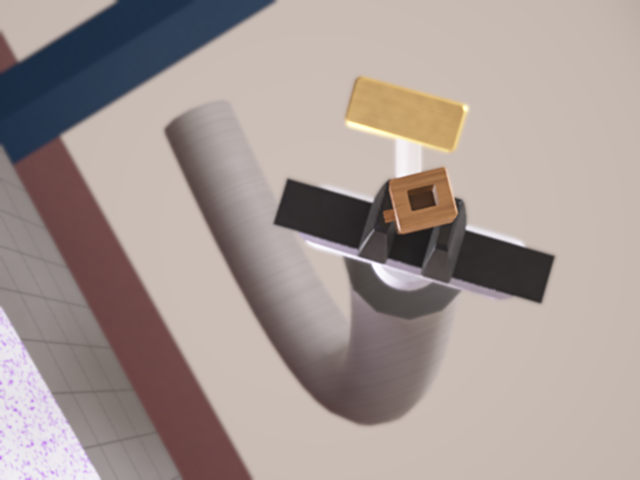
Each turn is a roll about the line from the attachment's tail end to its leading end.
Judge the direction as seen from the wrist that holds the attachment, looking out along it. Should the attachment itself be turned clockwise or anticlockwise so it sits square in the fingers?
anticlockwise
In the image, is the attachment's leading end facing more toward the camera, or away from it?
toward
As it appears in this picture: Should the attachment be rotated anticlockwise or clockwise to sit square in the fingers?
clockwise
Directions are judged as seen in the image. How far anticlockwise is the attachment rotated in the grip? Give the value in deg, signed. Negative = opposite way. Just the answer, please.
30
